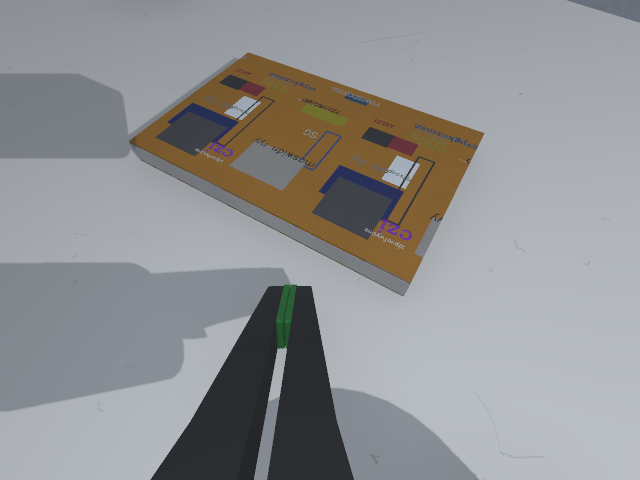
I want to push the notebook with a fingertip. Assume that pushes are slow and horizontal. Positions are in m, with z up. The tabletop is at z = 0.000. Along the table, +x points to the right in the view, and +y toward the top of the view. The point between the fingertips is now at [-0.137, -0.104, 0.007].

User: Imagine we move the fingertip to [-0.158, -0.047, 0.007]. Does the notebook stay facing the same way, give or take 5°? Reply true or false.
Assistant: false
